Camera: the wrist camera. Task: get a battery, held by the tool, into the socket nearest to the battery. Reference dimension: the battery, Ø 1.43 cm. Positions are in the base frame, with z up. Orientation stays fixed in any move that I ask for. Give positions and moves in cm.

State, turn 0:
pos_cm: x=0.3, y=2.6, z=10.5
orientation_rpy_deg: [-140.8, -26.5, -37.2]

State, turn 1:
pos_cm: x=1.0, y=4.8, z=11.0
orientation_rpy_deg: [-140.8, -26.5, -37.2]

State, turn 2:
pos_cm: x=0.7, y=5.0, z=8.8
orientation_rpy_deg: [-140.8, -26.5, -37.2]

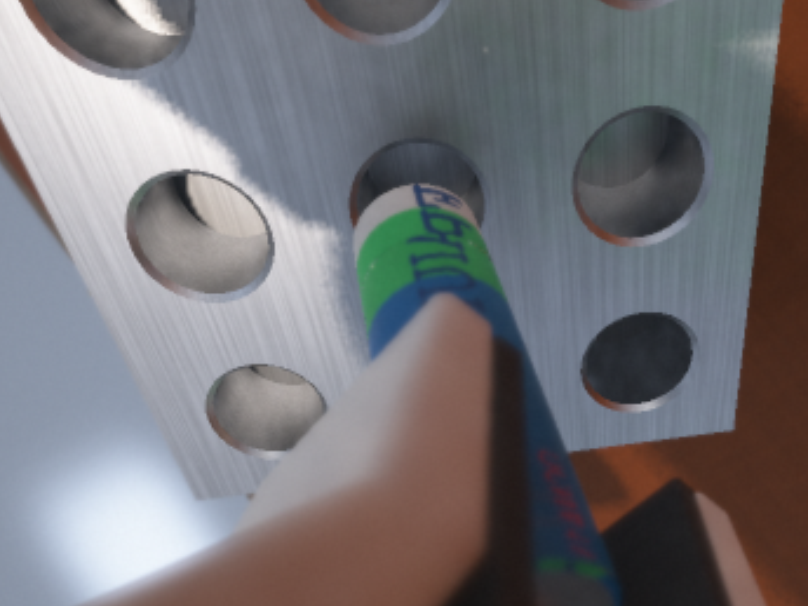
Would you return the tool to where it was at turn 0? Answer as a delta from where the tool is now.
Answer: x=-0.4, y=-2.4, z=1.7
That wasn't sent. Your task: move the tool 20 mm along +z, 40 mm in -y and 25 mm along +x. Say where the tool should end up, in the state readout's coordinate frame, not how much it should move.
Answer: x=3.2, y=1.0, z=10.8
